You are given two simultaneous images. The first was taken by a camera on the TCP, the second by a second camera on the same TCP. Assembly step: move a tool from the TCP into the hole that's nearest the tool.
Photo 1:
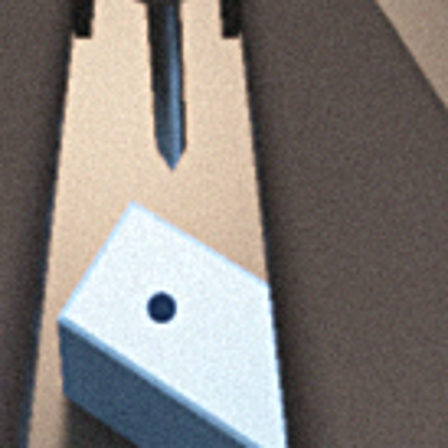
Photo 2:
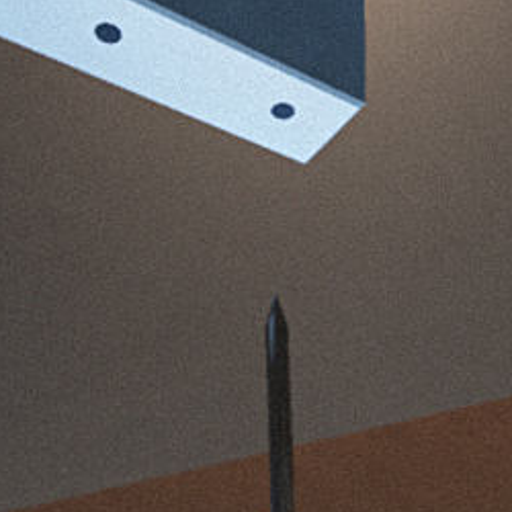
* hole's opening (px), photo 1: (161, 307)
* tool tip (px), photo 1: (172, 169)
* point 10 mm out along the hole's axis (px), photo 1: (163, 280)
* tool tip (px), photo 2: (275, 295)
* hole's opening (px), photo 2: (282, 111)
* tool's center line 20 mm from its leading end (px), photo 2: (279, 414)
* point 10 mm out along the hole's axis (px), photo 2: (281, 161)
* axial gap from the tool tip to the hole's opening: 32 mm
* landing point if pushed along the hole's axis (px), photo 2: (280, 130)
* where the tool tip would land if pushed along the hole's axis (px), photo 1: (164, 270)
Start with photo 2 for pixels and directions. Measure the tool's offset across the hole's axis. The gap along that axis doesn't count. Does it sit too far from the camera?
Yes.
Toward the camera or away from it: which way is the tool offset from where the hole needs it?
Away
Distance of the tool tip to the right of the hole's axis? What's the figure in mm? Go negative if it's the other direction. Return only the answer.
0
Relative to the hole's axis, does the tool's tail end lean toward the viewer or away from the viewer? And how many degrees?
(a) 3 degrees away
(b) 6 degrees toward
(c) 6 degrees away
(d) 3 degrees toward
c
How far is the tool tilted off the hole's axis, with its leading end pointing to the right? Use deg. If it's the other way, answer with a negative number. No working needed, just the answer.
-4
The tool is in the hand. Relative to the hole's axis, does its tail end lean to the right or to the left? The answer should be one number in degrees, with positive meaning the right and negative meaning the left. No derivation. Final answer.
+4
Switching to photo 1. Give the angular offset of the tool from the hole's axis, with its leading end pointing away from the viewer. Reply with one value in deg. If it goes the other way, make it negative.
-6
